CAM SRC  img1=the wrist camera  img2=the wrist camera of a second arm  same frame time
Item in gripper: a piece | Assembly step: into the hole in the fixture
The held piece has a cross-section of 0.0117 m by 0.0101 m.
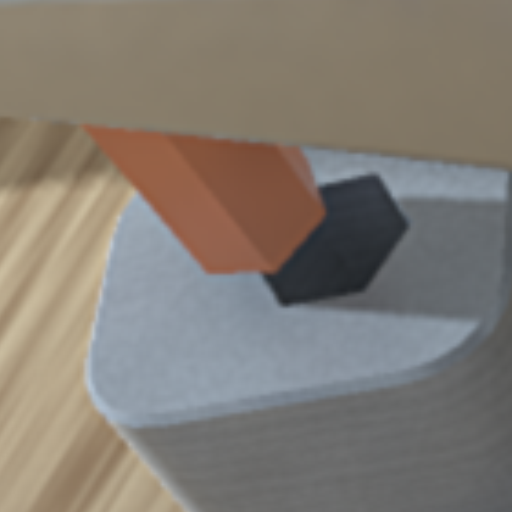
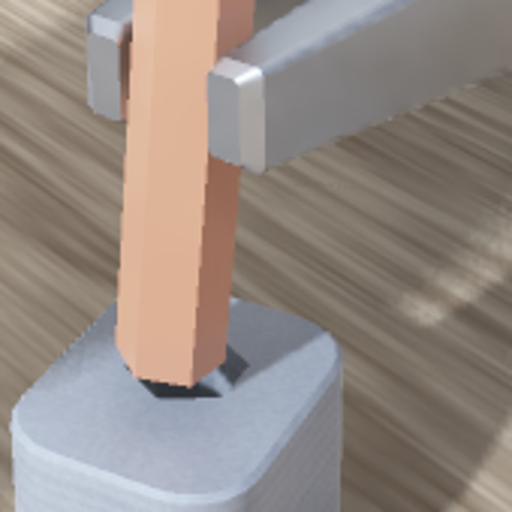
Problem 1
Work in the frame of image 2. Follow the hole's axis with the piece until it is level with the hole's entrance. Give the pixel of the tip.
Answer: [170, 385]
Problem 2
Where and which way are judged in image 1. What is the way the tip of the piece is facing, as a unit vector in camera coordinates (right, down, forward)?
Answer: [0.50, 0.46, 0.74]
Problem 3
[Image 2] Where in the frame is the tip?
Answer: [170, 352]
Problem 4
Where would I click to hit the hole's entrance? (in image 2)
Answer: [186, 365]
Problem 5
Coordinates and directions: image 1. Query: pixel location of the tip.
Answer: [257, 216]
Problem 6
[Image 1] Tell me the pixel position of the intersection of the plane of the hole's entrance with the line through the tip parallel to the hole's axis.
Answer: [281, 250]
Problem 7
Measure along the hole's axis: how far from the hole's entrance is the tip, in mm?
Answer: 4 mm
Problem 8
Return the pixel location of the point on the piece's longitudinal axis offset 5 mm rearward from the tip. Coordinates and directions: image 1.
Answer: [228, 178]
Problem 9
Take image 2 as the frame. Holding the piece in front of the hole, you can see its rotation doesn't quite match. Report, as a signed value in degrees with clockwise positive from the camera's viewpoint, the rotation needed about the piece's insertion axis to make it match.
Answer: -11 degrees
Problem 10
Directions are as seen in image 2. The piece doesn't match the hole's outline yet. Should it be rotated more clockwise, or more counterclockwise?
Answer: It should be rotated more counterclockwise.
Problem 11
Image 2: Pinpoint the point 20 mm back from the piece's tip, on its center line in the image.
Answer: [180, 192]
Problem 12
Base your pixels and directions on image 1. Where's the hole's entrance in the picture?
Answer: [329, 239]
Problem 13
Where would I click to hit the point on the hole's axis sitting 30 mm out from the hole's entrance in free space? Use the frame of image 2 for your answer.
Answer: [183, 120]
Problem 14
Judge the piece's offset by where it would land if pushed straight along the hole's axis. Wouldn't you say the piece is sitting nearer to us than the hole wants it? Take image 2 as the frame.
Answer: Yes
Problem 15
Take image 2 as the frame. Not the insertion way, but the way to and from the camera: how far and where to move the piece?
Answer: 4 mm farther from the camera
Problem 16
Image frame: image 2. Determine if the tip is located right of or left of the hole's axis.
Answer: Left
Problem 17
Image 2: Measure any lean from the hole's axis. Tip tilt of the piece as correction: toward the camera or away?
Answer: As correction, the tip should be tilted 2° toward the camera.
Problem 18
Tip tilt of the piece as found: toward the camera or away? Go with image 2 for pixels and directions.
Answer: As found, the tip is tilted 2° away from the camera.
